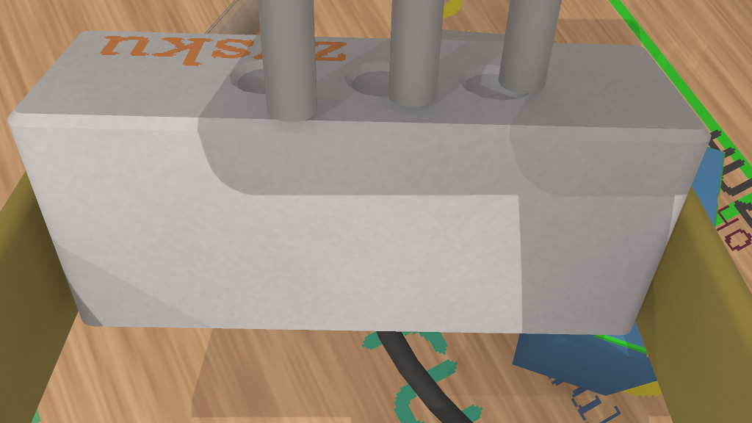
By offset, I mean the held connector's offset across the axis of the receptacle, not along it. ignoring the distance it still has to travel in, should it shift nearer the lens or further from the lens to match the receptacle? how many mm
further from the lens, 4.3 mm
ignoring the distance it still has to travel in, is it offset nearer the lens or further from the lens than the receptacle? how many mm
nearer the lens, 4.3 mm
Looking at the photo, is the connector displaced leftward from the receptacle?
No
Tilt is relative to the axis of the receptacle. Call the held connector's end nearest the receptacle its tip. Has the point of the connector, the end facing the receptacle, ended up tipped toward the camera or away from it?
Toward the camera
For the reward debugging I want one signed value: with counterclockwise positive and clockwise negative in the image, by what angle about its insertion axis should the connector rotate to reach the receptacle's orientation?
-16°
